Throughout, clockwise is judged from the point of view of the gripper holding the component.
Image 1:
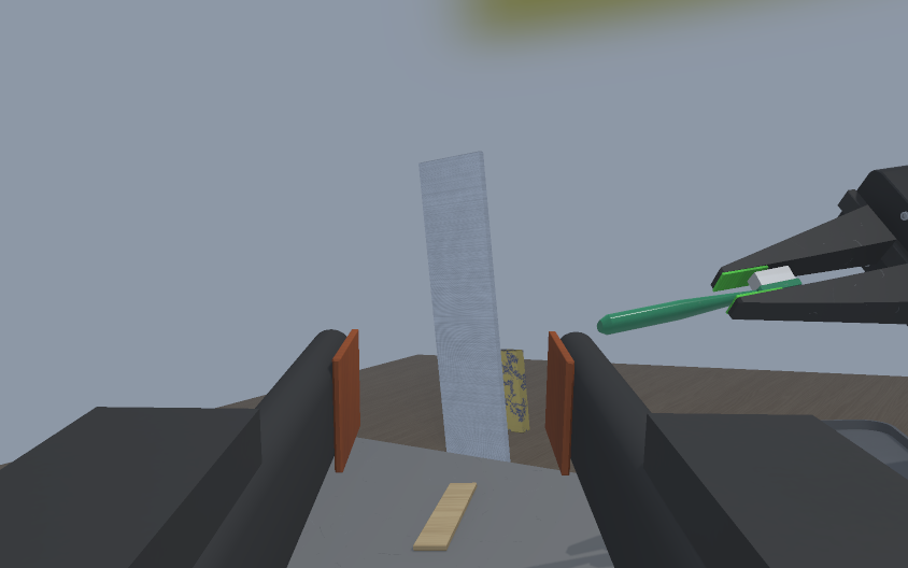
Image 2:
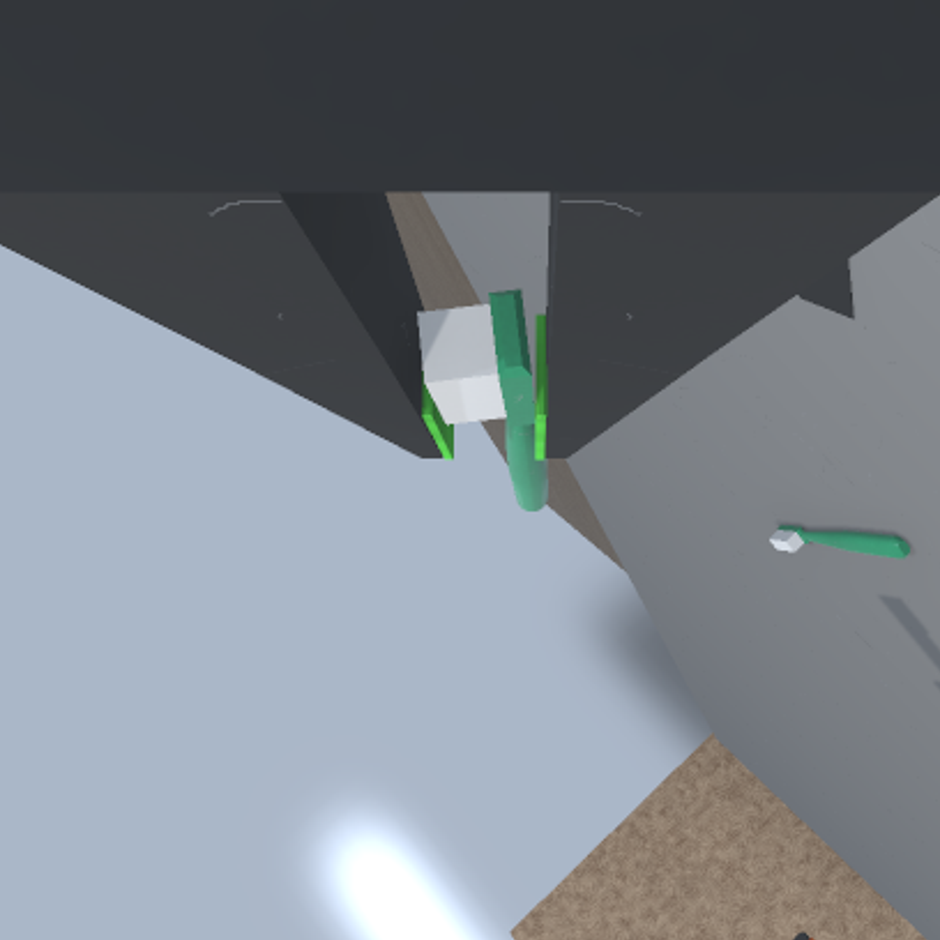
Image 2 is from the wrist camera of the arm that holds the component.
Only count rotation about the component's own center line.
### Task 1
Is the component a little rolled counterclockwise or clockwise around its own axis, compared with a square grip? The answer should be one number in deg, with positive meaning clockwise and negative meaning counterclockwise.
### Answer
-7

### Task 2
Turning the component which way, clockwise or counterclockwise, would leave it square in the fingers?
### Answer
Clockwise
